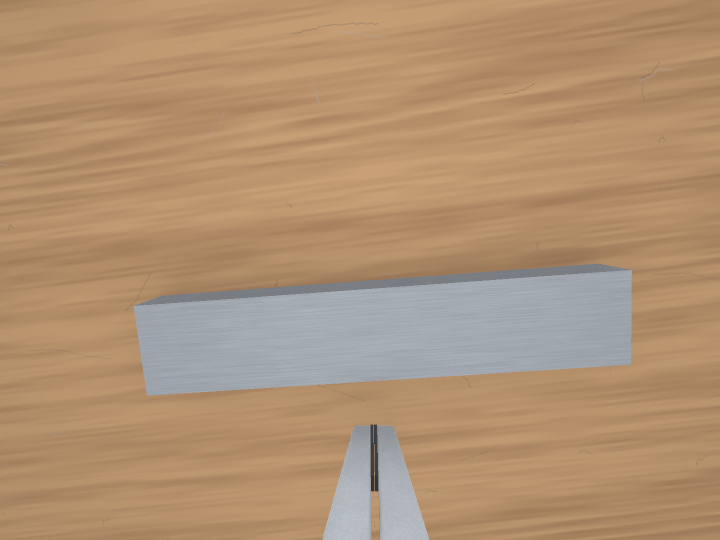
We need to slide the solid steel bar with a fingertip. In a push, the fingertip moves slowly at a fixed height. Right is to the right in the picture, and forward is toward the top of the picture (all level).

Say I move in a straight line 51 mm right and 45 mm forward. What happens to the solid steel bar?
It slides, and turns counterclockwise by about 10° (seen from above).

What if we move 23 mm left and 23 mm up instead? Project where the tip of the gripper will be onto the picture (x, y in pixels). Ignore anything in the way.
(309, 466)

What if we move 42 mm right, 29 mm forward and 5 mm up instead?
(484, 370)

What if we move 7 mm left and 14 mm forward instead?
(356, 399)

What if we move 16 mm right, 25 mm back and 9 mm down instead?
(410, 473)
